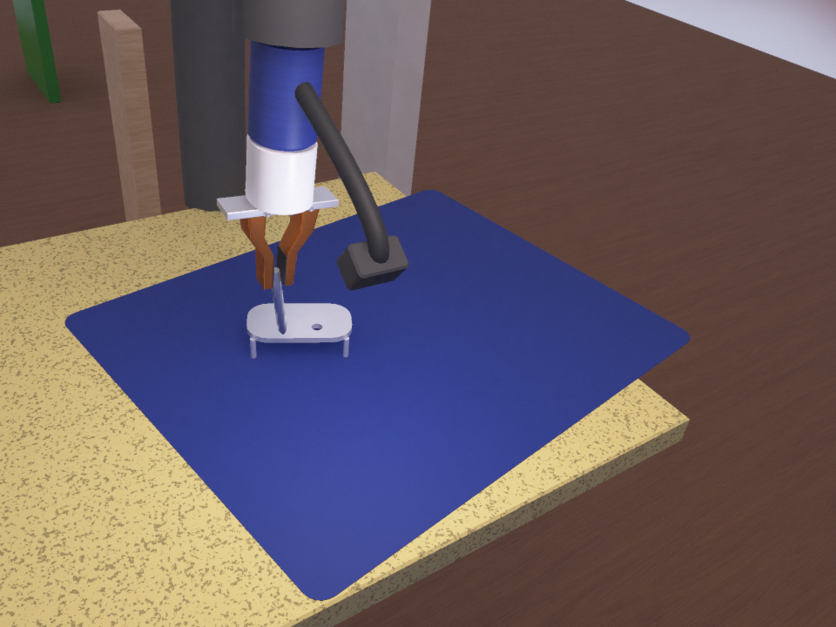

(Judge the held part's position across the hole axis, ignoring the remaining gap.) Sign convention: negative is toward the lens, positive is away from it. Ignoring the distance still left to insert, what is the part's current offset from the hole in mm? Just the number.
-20.1
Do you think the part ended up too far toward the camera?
Yes
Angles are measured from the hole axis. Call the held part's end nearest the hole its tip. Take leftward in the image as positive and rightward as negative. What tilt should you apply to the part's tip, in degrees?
6°
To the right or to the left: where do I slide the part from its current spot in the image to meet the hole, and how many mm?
To the right, 28.5 mm
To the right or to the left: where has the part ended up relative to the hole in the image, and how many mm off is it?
To the left, 28.5 mm
